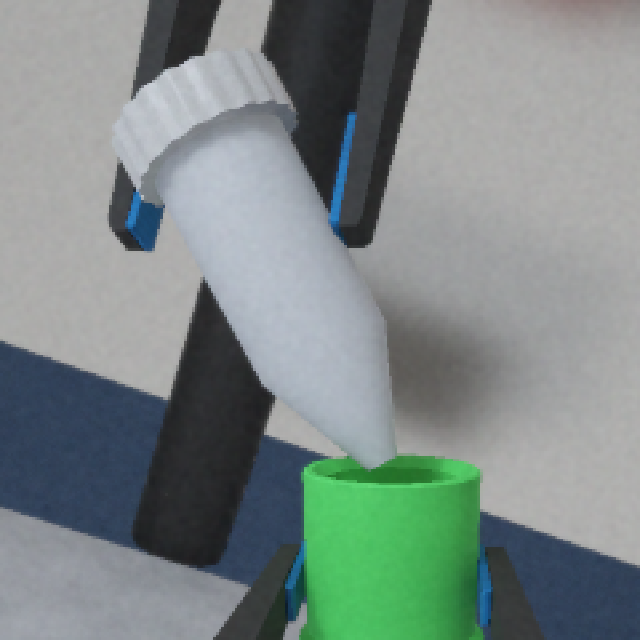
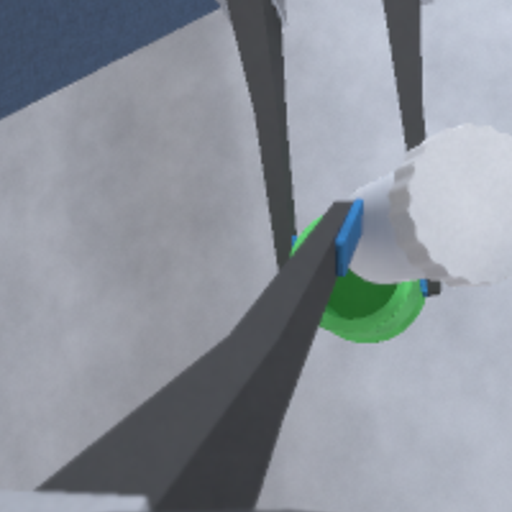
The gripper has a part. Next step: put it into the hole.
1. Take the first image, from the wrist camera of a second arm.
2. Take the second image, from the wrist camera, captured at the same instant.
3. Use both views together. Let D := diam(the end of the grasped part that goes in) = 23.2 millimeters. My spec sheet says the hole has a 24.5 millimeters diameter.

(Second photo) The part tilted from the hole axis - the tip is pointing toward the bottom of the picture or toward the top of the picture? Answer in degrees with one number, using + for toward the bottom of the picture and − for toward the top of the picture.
-1
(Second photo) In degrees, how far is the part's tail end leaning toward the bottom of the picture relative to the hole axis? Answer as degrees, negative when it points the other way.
1
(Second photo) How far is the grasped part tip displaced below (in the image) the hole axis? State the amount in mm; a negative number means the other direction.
-6.4
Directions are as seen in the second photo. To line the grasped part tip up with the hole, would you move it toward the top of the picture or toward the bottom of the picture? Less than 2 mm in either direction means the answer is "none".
Down
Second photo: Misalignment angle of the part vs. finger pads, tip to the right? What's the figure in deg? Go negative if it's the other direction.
-29
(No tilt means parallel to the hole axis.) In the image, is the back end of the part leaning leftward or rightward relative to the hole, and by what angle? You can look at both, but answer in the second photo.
Rightward, 29°
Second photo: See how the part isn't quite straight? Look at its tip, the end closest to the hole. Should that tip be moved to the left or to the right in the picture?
Right
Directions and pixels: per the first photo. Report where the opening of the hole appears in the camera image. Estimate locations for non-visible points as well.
[392, 468]
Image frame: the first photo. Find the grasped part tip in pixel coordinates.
[382, 463]
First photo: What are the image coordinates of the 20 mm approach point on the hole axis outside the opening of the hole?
[392, 354]
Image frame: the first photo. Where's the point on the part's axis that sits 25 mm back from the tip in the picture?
[312, 331]
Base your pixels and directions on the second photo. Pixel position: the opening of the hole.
[350, 269]
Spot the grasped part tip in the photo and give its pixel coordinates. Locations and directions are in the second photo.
[351, 242]
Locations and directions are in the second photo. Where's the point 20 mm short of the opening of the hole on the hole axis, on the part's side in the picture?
[336, 259]
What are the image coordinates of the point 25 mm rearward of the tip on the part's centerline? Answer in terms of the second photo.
[391, 230]
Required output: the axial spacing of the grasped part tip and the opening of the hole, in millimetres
2.0
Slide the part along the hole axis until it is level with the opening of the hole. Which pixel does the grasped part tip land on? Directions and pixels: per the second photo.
[352, 243]
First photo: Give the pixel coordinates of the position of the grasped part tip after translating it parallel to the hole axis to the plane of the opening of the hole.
[382, 474]
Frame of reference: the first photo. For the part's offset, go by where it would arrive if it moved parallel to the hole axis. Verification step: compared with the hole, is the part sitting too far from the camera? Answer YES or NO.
NO
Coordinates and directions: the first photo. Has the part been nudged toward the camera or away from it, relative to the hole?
Toward it
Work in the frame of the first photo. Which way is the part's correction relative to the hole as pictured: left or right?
Right
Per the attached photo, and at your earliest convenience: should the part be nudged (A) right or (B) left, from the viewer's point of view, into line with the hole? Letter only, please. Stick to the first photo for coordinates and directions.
A
